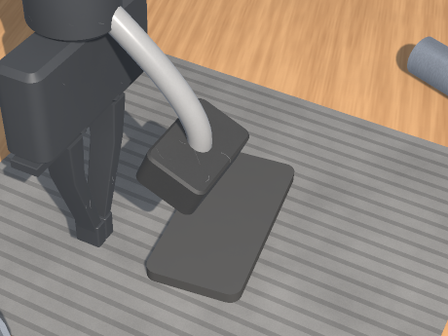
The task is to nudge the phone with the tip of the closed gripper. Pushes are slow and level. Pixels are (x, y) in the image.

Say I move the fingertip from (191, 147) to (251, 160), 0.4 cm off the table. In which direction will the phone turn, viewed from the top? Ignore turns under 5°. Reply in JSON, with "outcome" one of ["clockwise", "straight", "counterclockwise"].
{"outcome": "clockwise"}
